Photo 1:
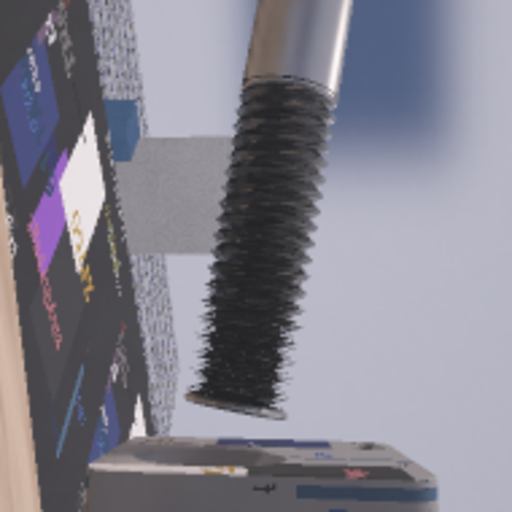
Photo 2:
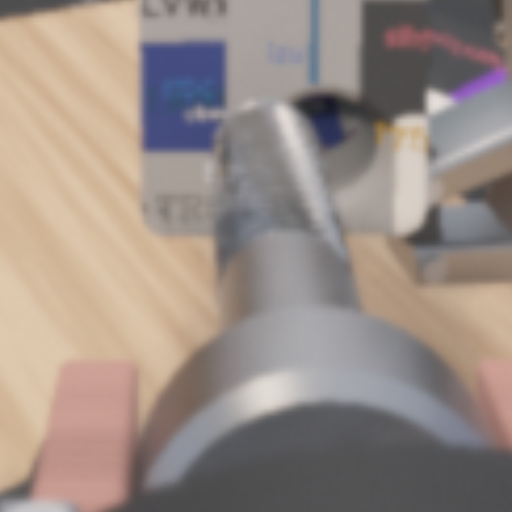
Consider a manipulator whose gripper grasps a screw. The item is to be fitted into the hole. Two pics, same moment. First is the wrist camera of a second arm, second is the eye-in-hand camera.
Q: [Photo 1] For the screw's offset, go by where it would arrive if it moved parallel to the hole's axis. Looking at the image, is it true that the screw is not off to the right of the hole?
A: No
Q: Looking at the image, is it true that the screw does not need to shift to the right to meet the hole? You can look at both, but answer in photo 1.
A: Yes
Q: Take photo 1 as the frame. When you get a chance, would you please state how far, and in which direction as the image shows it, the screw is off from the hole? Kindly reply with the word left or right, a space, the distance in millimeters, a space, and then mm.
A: right 3 mm
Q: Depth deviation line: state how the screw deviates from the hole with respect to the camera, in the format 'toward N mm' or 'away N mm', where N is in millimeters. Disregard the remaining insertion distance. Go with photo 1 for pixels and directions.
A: away 9 mm
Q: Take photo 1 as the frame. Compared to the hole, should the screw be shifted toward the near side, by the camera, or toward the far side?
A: Toward the near side, 9 mm.
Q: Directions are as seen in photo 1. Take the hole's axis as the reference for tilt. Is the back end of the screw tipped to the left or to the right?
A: right
